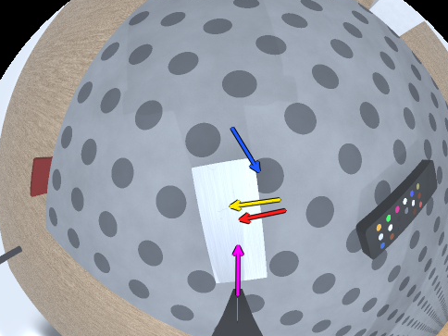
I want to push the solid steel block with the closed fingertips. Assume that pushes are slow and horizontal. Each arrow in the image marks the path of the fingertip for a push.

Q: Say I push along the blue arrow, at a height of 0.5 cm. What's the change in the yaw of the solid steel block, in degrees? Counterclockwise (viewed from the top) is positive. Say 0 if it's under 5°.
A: -14
